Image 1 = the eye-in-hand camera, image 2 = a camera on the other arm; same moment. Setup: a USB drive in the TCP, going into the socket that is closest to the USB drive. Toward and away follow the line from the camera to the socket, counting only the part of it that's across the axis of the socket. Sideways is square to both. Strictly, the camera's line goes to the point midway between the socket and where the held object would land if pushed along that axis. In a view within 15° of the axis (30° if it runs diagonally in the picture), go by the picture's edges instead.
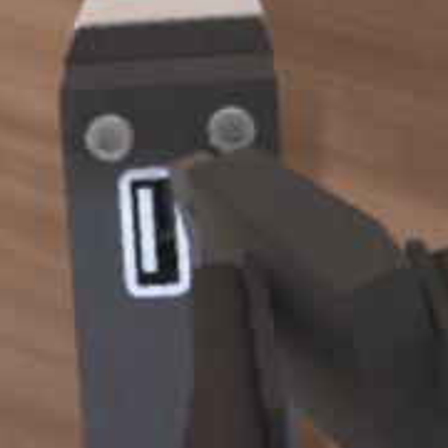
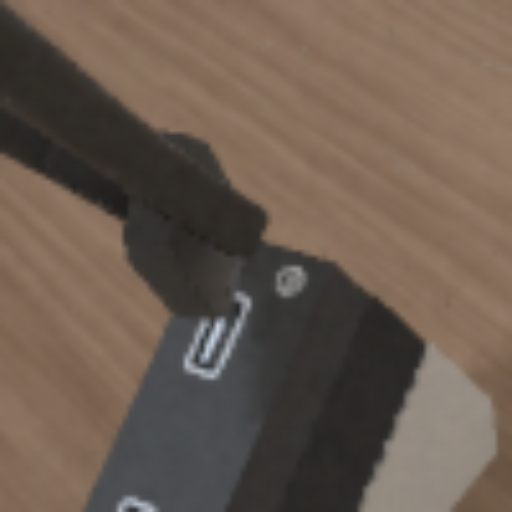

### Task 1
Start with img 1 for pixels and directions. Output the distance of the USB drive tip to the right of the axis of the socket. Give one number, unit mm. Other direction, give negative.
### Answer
+4.8
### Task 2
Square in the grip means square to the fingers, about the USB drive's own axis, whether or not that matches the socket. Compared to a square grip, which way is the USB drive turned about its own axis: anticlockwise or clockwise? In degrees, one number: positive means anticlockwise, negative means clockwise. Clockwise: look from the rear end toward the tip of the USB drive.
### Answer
+12
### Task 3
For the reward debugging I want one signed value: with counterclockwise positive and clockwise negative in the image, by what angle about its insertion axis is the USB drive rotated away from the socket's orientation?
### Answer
12°
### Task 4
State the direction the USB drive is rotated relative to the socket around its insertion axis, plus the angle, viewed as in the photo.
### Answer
counterclockwise, 12°
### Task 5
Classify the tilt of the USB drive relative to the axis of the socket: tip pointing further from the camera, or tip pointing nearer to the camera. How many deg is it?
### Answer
1° further
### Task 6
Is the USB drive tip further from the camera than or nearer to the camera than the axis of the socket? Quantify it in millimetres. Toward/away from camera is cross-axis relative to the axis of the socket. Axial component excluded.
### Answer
6.1 mm nearer
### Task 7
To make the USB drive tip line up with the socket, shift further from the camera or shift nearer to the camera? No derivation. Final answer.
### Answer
Further
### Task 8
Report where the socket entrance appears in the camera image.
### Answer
(154, 232)
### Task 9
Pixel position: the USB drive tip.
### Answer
(199, 210)
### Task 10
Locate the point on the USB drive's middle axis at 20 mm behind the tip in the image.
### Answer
(273, 268)
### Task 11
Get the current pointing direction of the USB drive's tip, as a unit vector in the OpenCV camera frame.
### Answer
[-0.33, -0.05, 0.94]
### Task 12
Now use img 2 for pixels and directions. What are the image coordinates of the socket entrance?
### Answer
(217, 333)
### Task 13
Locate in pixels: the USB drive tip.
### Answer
(224, 282)
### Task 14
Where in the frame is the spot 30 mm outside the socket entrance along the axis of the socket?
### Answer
(119, 261)
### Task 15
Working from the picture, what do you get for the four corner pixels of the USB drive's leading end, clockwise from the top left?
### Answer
(217, 243), (246, 248), (230, 322), (201, 317)
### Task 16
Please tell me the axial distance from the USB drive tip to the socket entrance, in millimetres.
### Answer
11.4
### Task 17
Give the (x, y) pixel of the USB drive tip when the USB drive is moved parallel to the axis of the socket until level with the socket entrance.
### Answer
(257, 309)
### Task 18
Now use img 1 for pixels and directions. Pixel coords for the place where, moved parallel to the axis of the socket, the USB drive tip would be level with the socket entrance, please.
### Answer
(197, 179)
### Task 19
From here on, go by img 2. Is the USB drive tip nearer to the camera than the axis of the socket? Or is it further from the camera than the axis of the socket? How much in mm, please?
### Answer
3.4 mm nearer
